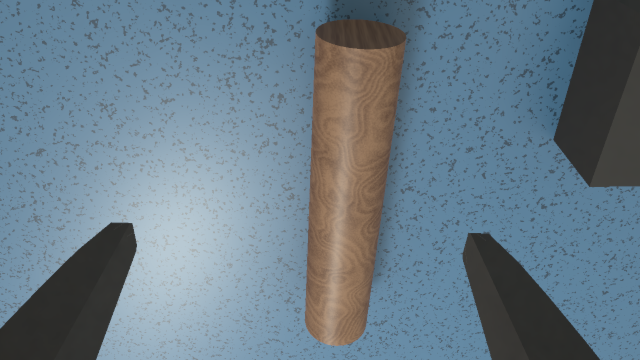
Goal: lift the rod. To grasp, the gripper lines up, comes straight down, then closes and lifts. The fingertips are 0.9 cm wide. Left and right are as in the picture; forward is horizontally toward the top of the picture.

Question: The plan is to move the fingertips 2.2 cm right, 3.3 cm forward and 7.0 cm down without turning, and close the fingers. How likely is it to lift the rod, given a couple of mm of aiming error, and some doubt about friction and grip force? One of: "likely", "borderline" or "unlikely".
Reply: unlikely

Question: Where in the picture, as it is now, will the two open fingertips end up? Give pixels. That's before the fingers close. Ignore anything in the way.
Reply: [245, 12] and [496, 23]

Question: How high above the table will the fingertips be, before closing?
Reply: 2.2 cm

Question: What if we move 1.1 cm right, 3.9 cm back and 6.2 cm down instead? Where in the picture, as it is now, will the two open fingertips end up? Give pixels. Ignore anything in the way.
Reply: [231, 206] and [440, 212]

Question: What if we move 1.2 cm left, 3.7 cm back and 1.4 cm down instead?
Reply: [133, 294] and [396, 300]
